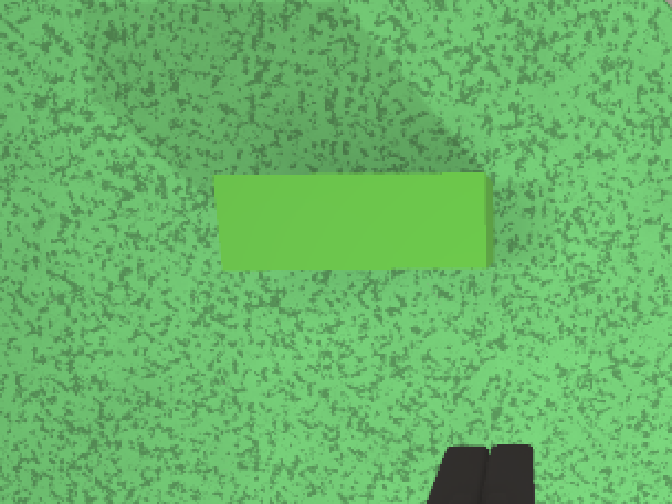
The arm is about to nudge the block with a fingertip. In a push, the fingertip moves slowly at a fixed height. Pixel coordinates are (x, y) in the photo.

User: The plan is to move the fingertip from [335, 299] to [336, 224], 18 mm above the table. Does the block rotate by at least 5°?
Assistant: Yes
